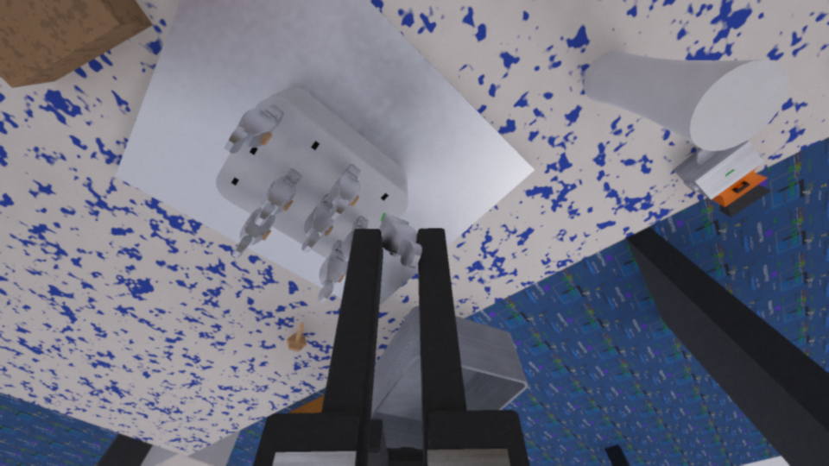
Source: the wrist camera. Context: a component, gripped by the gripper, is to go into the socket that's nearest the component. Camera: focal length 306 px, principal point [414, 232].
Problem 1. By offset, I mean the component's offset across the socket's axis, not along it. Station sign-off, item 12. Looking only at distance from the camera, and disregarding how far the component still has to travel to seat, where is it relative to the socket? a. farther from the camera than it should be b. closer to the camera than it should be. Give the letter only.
b
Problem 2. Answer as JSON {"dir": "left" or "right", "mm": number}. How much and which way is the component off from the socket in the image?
{"dir": "right", "mm": 0.9}
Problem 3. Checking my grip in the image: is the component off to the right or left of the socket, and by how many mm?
Right, 0.9 mm
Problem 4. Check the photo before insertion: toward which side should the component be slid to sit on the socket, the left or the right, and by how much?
The left, 0.9 mm
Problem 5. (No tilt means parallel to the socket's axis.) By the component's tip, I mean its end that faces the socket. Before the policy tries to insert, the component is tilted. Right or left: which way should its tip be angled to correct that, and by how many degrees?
Right, 11 degrees
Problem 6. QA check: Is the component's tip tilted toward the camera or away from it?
The tip is tilted 18° away from the camera.
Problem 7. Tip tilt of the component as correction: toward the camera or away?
As correction, the tip should be tilted 18° toward the camera.
